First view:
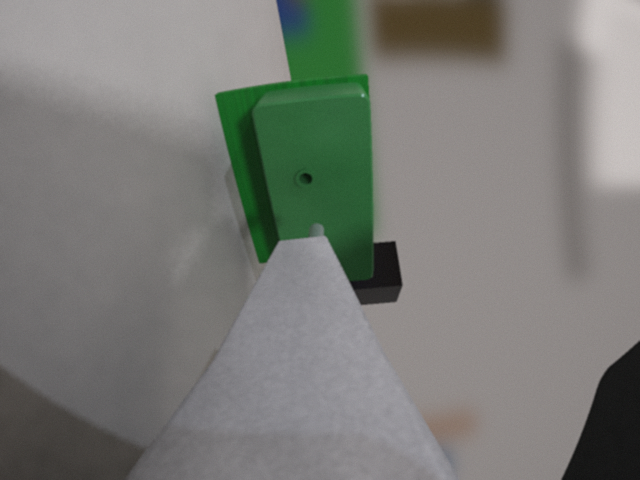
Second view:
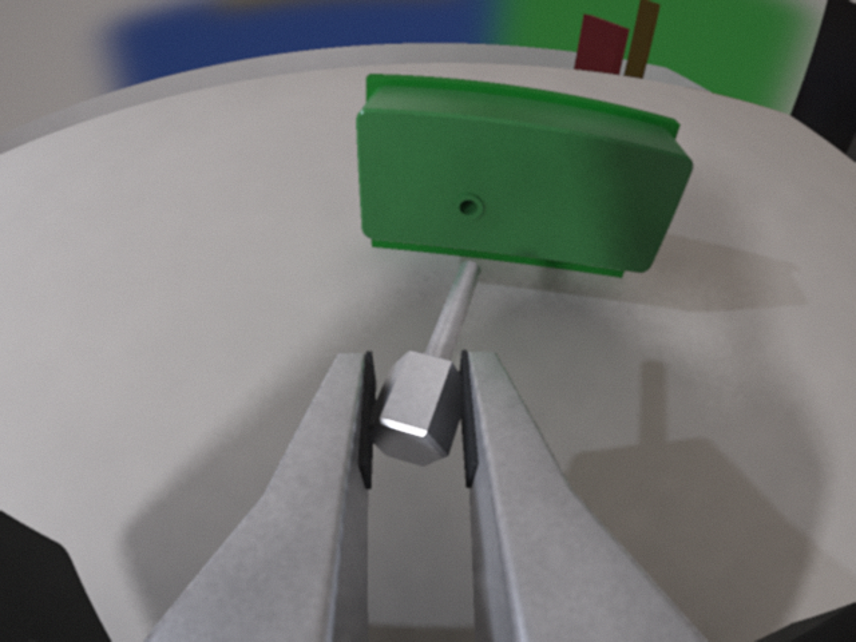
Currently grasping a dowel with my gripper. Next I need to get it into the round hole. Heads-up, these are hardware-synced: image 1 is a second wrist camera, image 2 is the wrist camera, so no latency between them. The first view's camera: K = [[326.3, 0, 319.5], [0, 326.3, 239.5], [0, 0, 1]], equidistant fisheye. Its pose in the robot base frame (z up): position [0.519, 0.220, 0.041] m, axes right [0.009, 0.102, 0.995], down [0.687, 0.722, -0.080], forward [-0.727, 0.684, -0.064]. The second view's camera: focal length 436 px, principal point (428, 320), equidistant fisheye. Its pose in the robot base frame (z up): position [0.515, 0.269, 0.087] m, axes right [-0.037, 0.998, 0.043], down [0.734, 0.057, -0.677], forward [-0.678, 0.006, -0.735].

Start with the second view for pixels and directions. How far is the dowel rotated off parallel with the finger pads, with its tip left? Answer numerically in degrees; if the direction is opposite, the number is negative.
-19
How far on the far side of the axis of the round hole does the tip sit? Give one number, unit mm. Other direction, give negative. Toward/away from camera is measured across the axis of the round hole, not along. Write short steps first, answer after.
The second view: tip at (471, 267), round hole at (468, 207)
The first view: tip at (316, 229), round hole at (305, 178)
Let g be the gap along the axis, d the offset away from the second view's camera, and s the offset to the right in the second view
s ≈ 1.5 mm
In the second view it looks 11.1 mm out along the axis: 0.53 g + 0.85 d - 0.01 s = 11.1
In the first view it looks 3.9 mm across the axis (right is positive): -0.97 d + 0.23 s = 3.9
Solving: g = 26.8 mm, d = -3.7 mm
So: -3.7
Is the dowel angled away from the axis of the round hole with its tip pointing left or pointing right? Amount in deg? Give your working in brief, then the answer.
Tip at (471, 267)
30 mm back along its center line: (421, 399)
If it were straight, that would be at (460, 406)
The difference has a component of 39.4 px left
At about 7.09 px/mm, that's 39.4 / 7.09 = 5.6 mm
Its back end leans asin(5.6 / 30) = 11° that way, so its tip points right
So: right, 11°
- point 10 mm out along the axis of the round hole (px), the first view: (304, 194)
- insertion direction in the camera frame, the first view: [0.00, -0.63, 0.78]
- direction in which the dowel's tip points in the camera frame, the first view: [0.03, -0.47, 0.88]
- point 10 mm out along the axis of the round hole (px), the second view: (466, 231)
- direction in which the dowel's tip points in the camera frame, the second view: [0.30, -0.70, 0.65]
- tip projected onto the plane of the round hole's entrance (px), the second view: (475, 195)
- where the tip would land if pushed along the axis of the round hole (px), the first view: (317, 181)
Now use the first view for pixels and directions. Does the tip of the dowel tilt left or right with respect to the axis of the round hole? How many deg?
right, 2°
